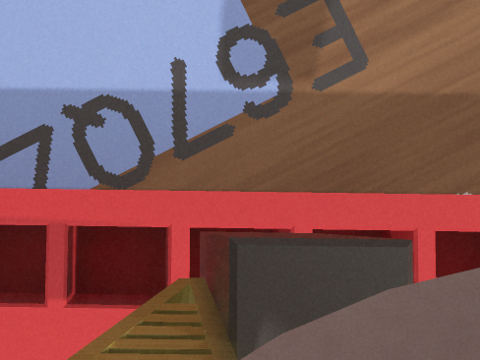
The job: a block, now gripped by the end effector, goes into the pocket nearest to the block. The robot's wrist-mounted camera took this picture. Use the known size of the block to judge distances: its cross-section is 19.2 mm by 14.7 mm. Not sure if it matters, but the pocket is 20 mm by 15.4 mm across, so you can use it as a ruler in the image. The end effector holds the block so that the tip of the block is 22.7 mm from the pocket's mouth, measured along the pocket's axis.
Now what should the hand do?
It's lined up and straight, so slide it straight in.
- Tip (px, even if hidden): x=257, y=276
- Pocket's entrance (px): x=240, y=267
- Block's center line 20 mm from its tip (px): x=277, y=286
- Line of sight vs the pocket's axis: 8°
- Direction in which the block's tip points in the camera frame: [0.01, 0.09, 1.00]
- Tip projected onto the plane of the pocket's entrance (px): x=240, y=267
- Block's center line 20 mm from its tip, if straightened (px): x=277, y=286
